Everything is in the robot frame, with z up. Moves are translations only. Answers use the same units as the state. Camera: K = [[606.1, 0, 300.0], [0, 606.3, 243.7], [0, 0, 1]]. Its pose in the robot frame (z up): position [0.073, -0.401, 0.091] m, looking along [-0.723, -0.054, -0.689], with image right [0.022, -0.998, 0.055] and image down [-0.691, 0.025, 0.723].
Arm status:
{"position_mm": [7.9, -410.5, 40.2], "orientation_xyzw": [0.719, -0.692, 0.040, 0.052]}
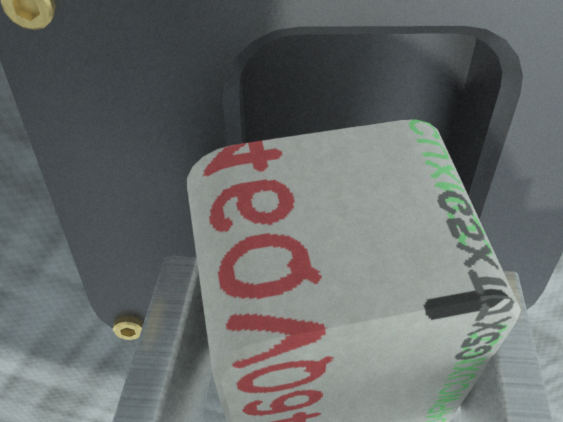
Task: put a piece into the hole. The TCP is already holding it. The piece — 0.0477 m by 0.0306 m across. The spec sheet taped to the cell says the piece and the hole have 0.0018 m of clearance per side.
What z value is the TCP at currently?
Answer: 40.2 mm
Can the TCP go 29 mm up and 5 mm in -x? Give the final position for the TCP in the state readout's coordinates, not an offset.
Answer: [2.9, -410.5, 69.2]
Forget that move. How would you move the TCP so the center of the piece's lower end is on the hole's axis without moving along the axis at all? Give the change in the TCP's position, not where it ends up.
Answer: [2.0, -7.6, 0.0]
